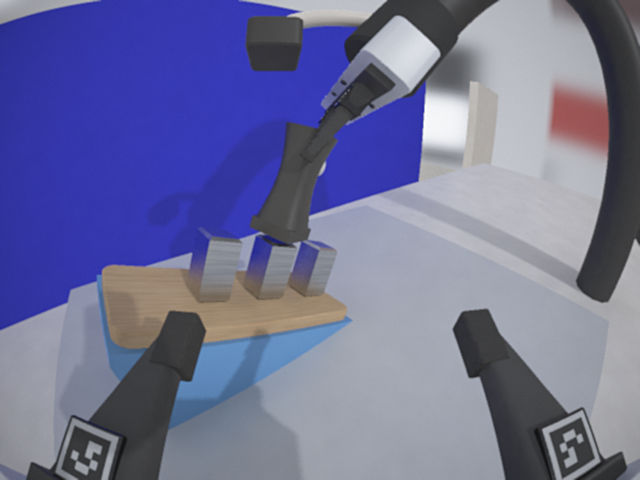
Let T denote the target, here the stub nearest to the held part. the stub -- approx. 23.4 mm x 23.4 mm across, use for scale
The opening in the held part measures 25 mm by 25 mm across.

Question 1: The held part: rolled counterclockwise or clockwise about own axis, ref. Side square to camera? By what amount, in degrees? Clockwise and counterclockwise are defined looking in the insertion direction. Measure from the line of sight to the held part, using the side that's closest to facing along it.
26° clockwise
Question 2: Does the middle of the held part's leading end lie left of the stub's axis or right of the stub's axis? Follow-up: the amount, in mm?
0 mm
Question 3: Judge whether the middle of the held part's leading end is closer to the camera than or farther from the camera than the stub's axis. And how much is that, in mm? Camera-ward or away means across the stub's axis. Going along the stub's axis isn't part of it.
Can't tell exactly from this view: probably between 1 mm closer and 15 mm farther. A closer look or another angle would help.
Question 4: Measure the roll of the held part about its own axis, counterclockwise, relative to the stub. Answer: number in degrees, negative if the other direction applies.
+24
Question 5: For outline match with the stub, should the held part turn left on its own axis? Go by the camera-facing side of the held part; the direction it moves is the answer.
Yes
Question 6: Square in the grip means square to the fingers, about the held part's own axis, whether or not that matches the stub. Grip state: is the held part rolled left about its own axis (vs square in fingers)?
Yes
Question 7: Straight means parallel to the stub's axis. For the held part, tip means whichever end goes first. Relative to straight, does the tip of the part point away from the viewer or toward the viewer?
away
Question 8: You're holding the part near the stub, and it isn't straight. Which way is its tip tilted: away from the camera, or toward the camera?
away
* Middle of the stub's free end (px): (277, 239)
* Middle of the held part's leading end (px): (279, 233)
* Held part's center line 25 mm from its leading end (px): (289, 202)
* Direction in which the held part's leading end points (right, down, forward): [-0.31, 0.93, 0.20]
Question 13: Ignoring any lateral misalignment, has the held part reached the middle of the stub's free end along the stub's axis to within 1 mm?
No
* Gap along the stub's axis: 4 mm
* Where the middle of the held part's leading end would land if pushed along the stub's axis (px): (277, 239)
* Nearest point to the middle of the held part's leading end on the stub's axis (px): (278, 233)
